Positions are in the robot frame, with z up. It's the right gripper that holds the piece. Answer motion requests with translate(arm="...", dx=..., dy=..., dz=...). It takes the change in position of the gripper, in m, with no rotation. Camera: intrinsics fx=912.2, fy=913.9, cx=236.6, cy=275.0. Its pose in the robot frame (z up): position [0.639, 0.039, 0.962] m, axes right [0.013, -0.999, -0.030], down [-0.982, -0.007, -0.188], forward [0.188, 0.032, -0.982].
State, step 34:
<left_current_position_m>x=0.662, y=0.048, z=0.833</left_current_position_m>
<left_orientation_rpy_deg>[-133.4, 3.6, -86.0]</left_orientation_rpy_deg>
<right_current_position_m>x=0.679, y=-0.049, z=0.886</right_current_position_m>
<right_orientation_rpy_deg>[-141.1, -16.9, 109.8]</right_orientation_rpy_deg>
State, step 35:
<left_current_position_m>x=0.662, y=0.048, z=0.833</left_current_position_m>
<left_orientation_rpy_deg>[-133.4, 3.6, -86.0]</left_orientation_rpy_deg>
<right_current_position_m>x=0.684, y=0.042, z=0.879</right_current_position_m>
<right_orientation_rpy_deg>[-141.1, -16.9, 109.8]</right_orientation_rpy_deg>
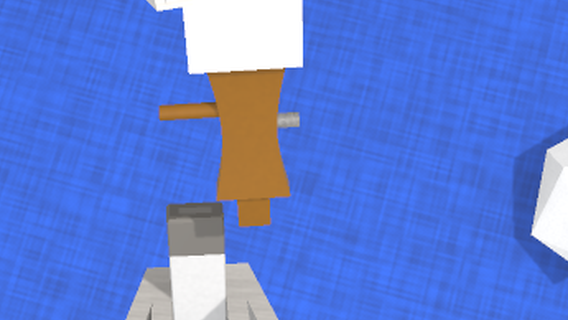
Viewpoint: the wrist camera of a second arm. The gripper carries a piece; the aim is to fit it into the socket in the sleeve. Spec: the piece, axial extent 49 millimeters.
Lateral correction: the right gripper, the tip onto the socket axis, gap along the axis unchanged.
translate(arm="right", dx=0.006, dy=0.008, dz=-0.006)

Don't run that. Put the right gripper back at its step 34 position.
translate(arm="right", dx=-0.005, dy=-0.091, dz=0.007)

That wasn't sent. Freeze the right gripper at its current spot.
translate(arm="right", dx=0.000, dy=0.000, dz=0.000)
